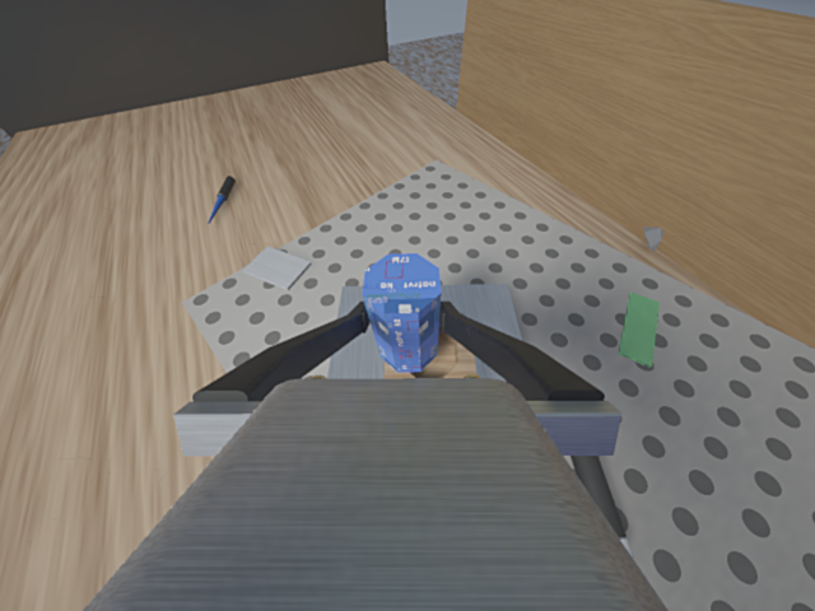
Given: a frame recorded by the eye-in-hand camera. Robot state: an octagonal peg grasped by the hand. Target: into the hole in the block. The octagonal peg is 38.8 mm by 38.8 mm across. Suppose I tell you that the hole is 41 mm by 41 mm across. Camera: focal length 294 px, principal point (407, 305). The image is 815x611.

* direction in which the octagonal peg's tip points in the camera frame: [0.05, 0.58, 0.82]
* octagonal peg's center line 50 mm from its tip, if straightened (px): (406, 304)
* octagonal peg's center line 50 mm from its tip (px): (404, 304)
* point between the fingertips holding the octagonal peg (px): (404, 309)
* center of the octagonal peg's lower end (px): (408, 345)
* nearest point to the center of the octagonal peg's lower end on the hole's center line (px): (428, 347)

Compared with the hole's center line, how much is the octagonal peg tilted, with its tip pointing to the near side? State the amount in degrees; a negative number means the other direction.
0
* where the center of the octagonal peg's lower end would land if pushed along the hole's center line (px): (408, 347)
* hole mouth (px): (428, 349)
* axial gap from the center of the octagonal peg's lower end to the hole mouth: 2.7 mm
